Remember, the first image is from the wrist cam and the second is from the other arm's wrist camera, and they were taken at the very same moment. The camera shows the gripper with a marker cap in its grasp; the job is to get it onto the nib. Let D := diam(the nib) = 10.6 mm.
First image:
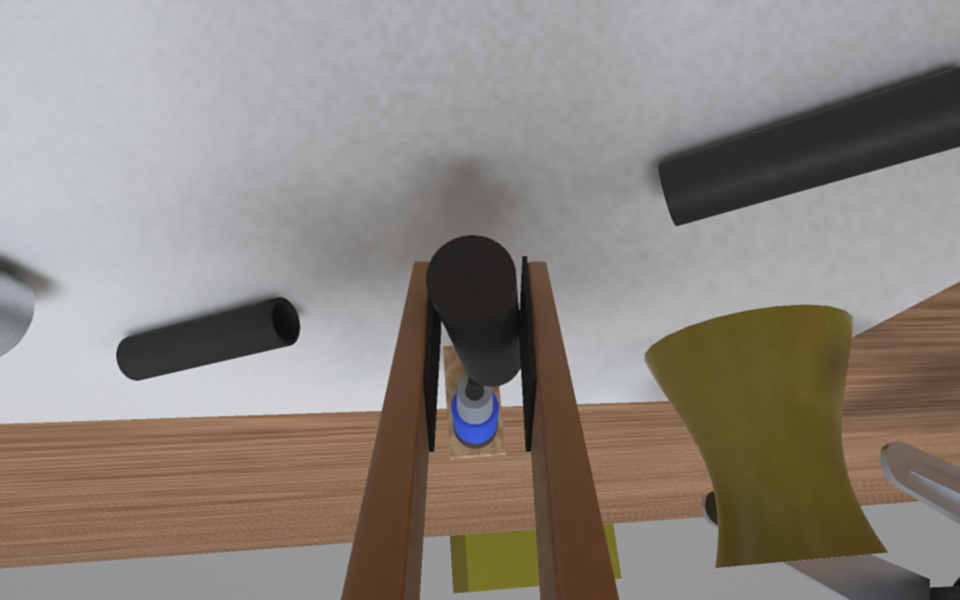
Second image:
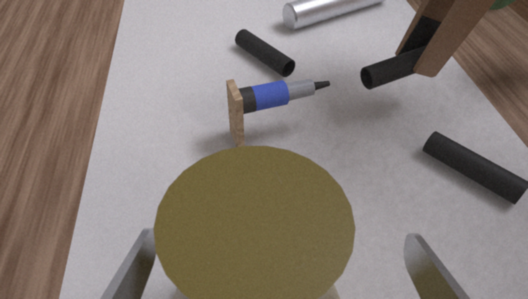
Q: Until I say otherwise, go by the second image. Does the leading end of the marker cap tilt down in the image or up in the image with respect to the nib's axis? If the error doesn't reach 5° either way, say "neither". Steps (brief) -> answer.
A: Leading end at (366, 78)
30 mm back along its center line: (409, 63)
If it were straight, that would be at (410, 69)
The difference has a component of 6.1 px up in the image
At about 1.67 px/mm, that's 6.1 / 1.67 = 3.7 mm
Its back end leans asin(3.7 / 30) = 7° that way, so its leading end points down in the image
=> Down
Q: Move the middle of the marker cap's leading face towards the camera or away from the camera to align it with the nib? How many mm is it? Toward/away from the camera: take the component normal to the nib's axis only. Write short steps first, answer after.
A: The second image: leading end at (366, 78), nib at (328, 83)
The first image: leading end at (492, 357), nib at (474, 379)
Let g be the gap along the axis, d the offset away from the second image's camera, and s the offset downward in the second image
s ≈ 1.6 mm
In the second image it looks 21.7 mm out along the axis: 0.91 g - 0.41 d = 21.7
In the first image it looks 4.3 mm across the axis (right is positive): -0.79 d + 0.61 s = 4.3
Solving: g = 22.0 mm, d = -4.2 mm
=> 4.2 mm away
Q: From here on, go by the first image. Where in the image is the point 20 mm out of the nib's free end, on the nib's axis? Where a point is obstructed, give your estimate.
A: (473, 355)
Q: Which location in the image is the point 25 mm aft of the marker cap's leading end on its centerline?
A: (484, 327)
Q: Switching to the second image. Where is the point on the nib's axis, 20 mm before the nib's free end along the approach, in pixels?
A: (359, 77)
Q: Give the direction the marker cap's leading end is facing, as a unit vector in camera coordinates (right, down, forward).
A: [-0.92, 0.34, -0.21]
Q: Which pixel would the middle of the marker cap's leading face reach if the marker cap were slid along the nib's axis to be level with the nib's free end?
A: (332, 85)
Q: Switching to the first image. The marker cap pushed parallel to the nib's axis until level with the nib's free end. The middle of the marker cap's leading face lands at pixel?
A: (491, 384)
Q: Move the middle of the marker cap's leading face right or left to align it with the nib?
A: Left
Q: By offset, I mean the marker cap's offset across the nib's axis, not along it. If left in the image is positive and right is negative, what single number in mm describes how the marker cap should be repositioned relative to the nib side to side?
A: +4.3 mm
